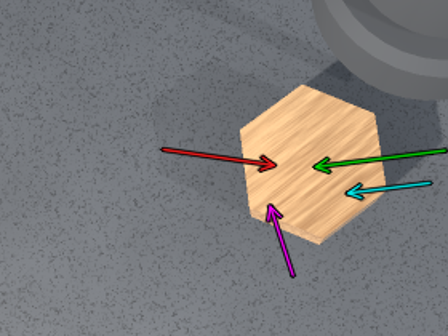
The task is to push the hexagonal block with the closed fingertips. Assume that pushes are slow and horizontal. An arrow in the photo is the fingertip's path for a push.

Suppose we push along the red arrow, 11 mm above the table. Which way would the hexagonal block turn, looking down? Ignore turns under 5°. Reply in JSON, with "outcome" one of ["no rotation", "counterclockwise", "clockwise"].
{"outcome": "no rotation"}

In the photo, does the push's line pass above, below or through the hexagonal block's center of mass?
Through it

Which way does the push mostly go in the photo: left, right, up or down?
right
